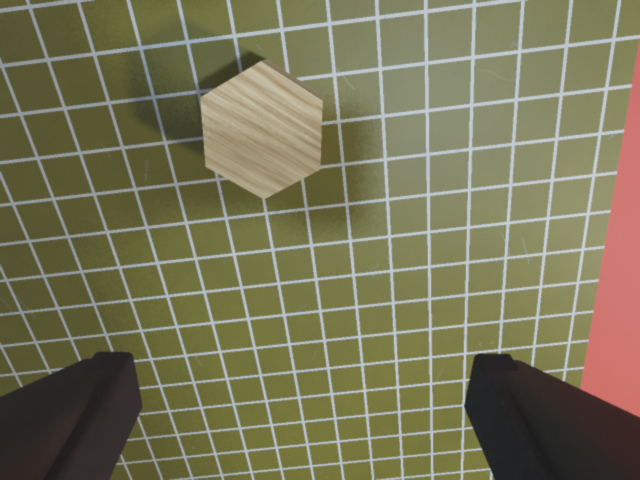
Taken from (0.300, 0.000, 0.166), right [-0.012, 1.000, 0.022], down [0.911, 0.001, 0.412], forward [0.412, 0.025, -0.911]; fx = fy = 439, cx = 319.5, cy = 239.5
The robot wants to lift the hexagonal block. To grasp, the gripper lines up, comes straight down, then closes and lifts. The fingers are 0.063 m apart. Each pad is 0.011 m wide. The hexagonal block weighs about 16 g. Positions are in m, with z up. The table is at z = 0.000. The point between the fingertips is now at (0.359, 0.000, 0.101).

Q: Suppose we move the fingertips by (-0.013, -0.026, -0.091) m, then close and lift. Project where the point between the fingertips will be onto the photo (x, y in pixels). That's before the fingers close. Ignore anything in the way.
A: (237, 178)

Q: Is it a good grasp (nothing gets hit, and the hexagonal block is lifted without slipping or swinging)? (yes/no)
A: no
